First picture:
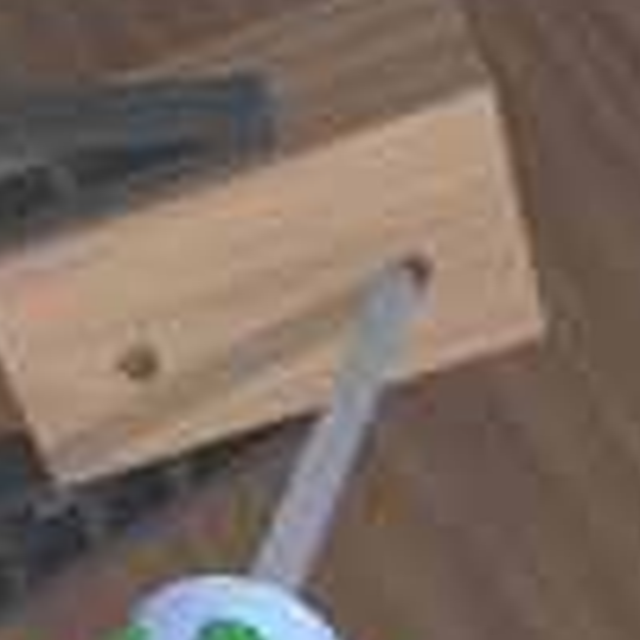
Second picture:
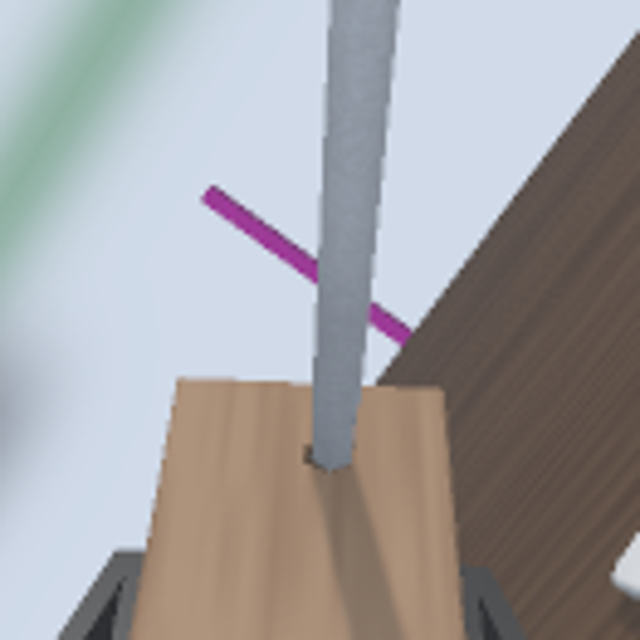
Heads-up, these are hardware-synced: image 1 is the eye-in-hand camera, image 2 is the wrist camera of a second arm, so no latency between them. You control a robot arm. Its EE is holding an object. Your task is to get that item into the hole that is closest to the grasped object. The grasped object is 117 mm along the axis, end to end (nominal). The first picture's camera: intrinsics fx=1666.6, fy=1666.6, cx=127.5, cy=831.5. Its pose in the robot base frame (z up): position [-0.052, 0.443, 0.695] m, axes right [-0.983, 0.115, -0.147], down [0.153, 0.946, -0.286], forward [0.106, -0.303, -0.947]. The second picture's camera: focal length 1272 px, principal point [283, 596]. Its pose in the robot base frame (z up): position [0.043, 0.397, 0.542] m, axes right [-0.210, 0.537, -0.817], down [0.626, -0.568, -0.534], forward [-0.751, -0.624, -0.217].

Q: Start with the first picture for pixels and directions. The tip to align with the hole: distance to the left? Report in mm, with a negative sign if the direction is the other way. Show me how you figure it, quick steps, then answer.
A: Tip at [399, 285], hole at [407, 275]
Gap along the axis ≈ 1.0 mm
Pushed straight in, it lands at [398, 281]
Its miss has a component of 10.4 px to the left
Scale that way ≈ 8.32 px/mm
Offset = 10.4 / 8.32 = 1.2 mm
Answer: -1.2

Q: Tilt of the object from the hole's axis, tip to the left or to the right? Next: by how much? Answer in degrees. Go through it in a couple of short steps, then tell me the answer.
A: Tip at [399, 285]
50 mm back along its center line: [298, 525]
If it were straight, that would be at [444, 495]
The difference has a component of 150.1 px to the left
At about 9.9 px/mm, that's 150.1 / 9.9 = 15.2 mm
Its rear end leans asin(15.2 / 50) = 18° that way, so its tip points to the right
Answer: Right, 18°

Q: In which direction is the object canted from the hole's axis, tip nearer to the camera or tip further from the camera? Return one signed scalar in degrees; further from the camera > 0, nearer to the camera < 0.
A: -1

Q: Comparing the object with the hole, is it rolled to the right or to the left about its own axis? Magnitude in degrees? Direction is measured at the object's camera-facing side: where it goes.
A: Can't tell exactly from this view: probably between 18° left and 18° right. A closer look or another angle would help.
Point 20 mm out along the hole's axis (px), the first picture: [424, 349]
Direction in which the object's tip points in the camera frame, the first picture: [0.31, -0.71, 0.63]
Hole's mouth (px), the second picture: [328, 454]
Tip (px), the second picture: [332, 454]
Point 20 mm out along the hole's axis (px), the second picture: [338, 296]
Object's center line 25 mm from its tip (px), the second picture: [343, 299]
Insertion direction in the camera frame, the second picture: [-0.03, 0.73, 0.68]
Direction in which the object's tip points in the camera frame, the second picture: [-0.01, 0.49, 0.87]
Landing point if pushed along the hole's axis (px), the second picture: [331, 461]
